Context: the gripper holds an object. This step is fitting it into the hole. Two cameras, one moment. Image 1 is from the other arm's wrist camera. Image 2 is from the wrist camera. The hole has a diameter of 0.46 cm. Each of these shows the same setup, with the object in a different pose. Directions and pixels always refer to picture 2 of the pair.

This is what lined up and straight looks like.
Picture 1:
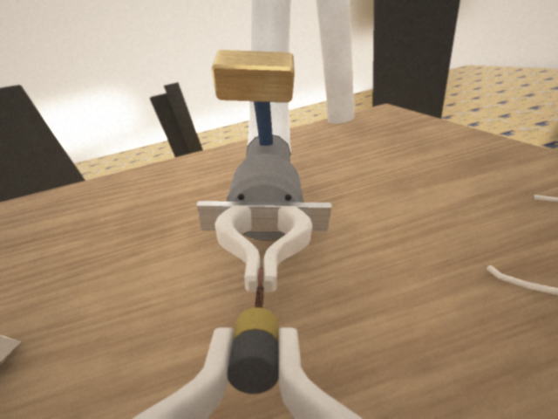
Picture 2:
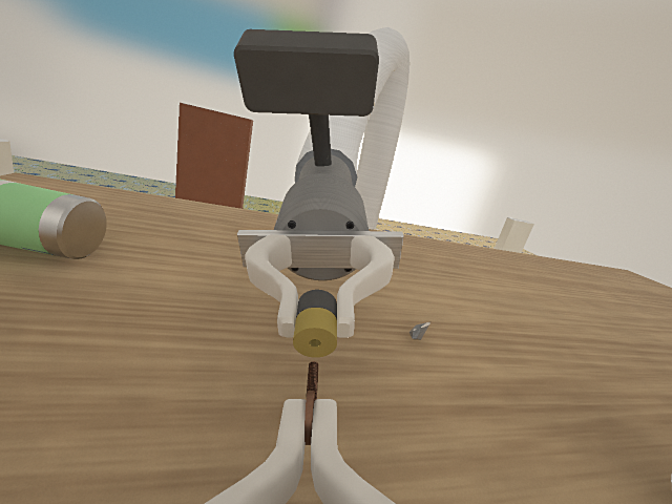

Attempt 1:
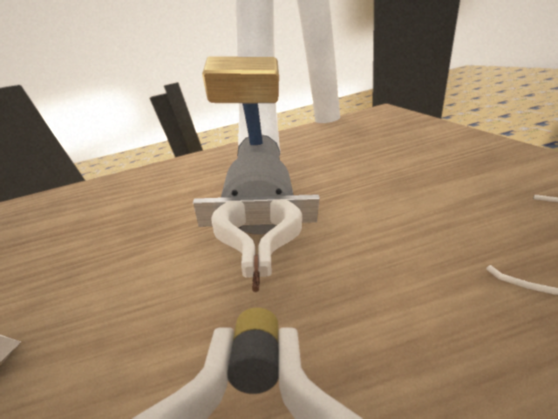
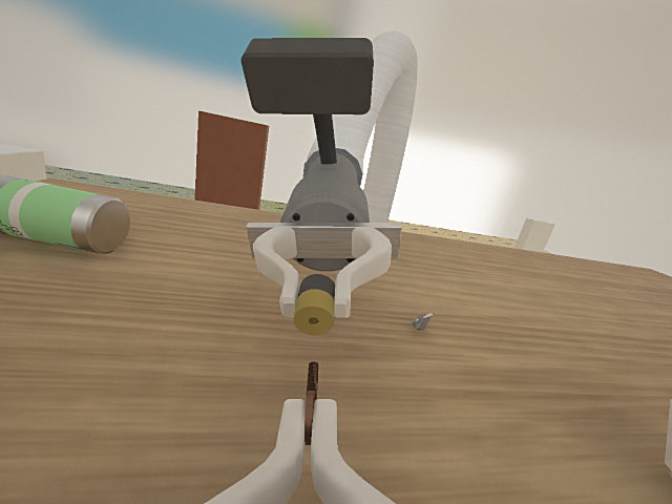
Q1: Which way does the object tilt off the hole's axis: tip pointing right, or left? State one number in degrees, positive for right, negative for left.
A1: -2

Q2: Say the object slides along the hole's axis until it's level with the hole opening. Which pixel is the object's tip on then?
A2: (318,320)

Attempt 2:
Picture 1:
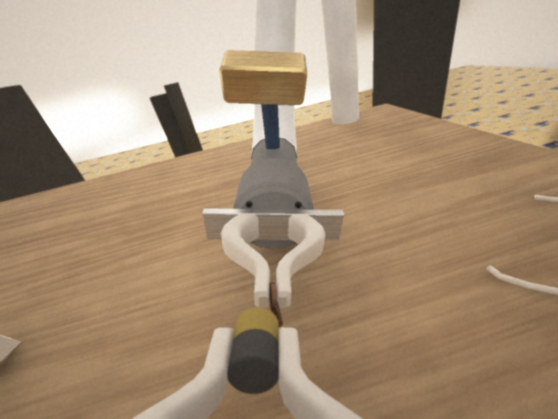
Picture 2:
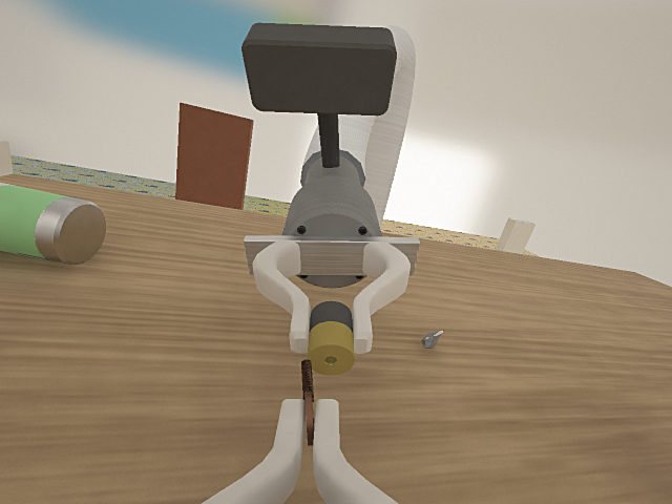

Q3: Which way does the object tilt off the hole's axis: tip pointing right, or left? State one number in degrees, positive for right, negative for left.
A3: -8

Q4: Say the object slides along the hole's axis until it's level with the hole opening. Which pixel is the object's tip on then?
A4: (306,360)
